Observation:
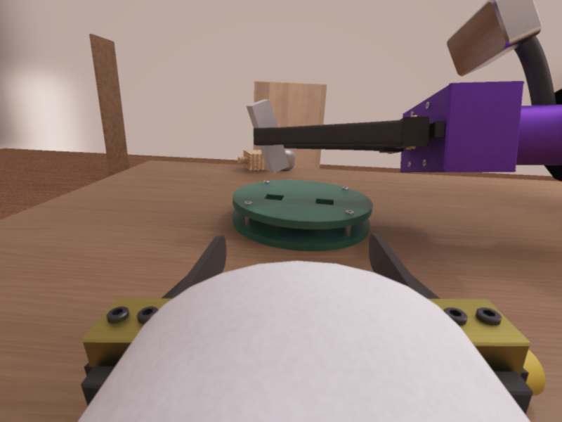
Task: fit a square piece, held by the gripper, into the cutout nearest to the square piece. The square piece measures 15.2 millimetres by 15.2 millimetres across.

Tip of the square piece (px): (278, 168)
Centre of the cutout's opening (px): (274, 197)
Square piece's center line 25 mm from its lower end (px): (269, 140)
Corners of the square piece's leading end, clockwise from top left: (267, 169), (282, 163), (289, 166), (273, 173)
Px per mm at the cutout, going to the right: 1.1
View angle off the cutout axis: 73.2°
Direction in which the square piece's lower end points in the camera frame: [0.29, 0.86, 0.42]
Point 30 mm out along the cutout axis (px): (275, 164)
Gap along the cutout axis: 28 mm
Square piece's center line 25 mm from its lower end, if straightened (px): (279, 138)
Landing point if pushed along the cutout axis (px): (276, 199)

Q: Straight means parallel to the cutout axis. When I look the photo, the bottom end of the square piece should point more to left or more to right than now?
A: left

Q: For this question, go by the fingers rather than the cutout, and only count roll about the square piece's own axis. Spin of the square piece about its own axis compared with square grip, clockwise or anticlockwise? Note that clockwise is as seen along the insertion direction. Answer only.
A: Anticlockwise

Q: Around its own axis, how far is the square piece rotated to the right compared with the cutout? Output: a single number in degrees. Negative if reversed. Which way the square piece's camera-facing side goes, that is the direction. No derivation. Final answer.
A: +31.7

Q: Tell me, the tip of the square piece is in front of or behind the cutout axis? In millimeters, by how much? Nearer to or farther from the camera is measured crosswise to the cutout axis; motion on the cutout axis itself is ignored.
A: Unclear from this view: probably between 17 mm in front and 3 mm in front. I'd look again from closer, or from another side.

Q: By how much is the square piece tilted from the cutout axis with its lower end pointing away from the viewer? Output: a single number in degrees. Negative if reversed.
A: +6.6

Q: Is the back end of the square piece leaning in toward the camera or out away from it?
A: toward
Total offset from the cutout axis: 8 mm
